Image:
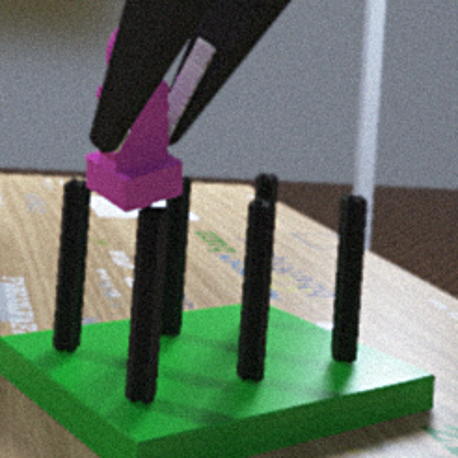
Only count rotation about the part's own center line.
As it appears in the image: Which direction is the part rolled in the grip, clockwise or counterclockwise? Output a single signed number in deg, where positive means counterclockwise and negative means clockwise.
-18
